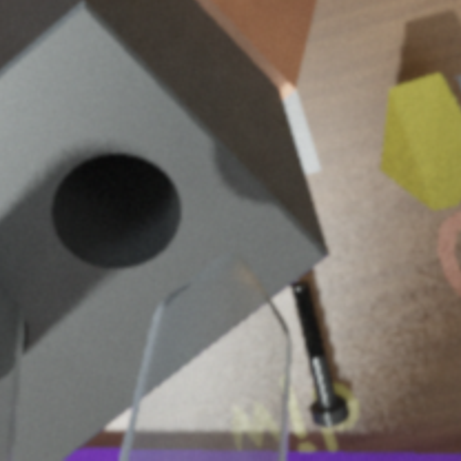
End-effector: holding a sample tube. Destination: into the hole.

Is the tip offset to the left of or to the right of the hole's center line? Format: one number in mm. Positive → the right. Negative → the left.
+12.7
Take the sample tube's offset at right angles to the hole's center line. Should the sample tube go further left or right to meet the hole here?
left
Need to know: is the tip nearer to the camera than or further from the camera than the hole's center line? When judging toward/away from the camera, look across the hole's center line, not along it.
further
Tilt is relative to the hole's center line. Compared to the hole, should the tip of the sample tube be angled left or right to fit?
Left.
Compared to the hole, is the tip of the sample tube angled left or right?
Right.
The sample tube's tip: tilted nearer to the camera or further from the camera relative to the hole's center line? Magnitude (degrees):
further, 1 deg
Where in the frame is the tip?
(232, 267)
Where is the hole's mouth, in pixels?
(116, 211)
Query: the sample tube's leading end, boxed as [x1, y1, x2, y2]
[215, 252, 248, 281]
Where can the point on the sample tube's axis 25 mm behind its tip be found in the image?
(208, 424)
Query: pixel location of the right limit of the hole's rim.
(181, 205)
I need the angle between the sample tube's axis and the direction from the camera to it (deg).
34 deg
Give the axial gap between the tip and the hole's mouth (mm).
10.0 mm
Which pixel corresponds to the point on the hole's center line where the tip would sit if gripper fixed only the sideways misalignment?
(117, 261)
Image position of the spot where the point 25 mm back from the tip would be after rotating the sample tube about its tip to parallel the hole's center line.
(259, 427)
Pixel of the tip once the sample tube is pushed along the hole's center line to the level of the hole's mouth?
(223, 217)
